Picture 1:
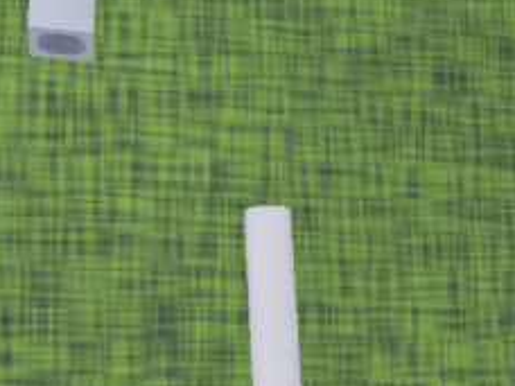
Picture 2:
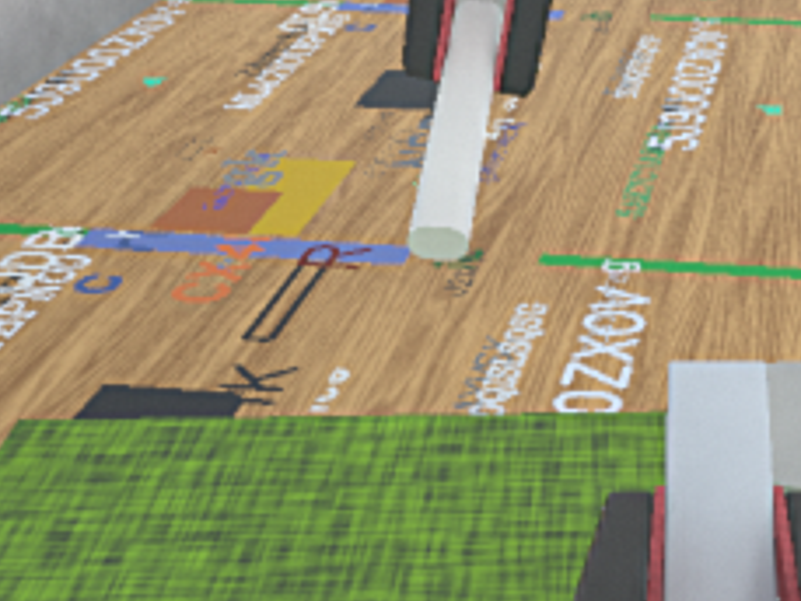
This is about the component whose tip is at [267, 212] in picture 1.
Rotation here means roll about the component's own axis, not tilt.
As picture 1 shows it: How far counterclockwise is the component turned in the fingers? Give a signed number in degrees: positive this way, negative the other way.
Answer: -5.9
